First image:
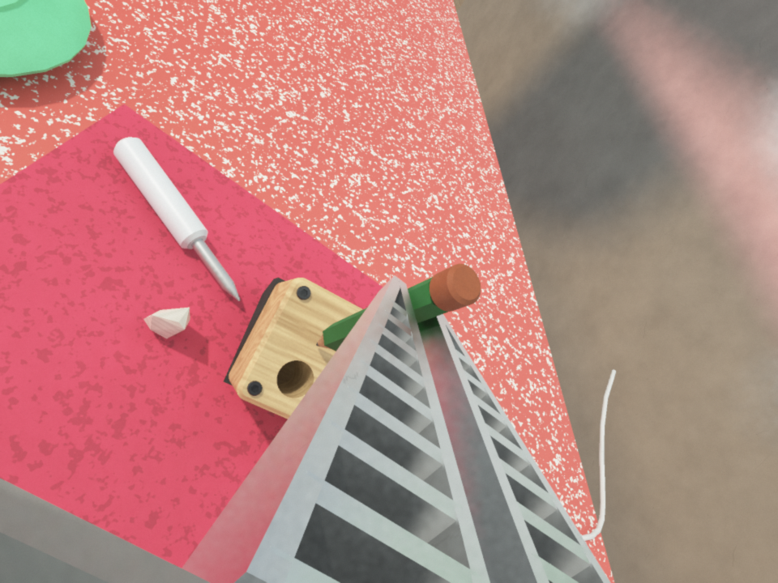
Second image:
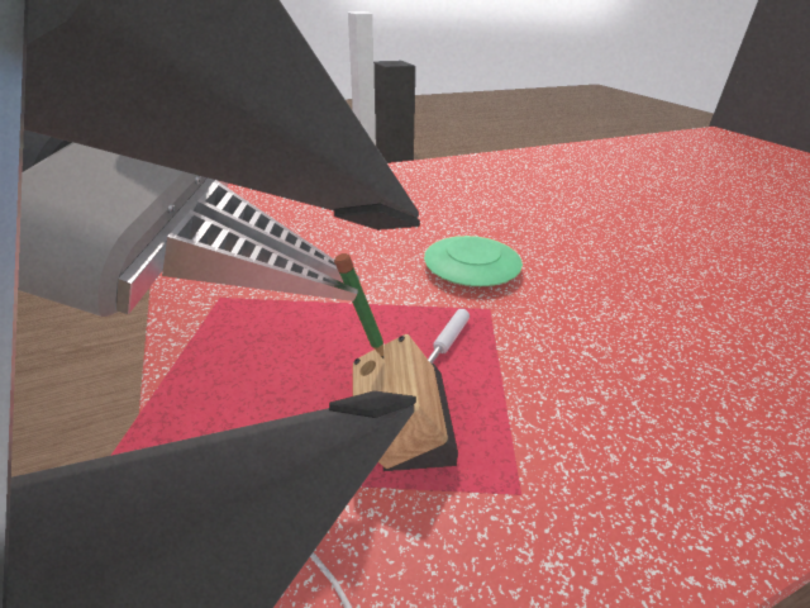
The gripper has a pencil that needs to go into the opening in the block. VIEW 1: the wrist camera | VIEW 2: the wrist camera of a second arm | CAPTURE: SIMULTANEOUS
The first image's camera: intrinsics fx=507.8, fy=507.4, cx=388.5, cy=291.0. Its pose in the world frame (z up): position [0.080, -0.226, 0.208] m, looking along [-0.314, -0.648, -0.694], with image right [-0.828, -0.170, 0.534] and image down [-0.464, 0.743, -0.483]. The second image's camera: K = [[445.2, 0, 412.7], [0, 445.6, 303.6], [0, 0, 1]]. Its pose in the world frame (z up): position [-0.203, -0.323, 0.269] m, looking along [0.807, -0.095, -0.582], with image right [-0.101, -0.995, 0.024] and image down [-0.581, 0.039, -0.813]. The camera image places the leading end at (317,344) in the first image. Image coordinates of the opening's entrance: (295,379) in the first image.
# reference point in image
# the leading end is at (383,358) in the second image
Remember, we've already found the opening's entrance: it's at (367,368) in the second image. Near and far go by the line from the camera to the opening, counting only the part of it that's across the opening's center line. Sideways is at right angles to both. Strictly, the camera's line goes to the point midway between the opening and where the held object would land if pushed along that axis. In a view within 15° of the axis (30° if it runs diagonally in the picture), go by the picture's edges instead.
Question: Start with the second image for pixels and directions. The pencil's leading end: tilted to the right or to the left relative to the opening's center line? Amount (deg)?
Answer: left, 13°
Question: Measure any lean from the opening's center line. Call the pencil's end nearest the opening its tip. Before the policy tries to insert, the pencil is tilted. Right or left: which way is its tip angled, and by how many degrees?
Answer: Left, 13 degrees
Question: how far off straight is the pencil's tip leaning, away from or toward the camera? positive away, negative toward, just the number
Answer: +9°
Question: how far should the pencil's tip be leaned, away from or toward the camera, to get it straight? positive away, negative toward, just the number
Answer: -9°
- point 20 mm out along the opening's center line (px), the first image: (307,386)
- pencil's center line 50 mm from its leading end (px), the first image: (383,317)
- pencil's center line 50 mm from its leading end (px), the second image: (361,306)
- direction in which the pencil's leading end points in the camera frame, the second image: [0.24, 0.75, 0.62]
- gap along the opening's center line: 2.2 mm
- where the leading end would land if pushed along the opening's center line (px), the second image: (385,360)
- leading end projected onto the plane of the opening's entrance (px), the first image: (315,344)
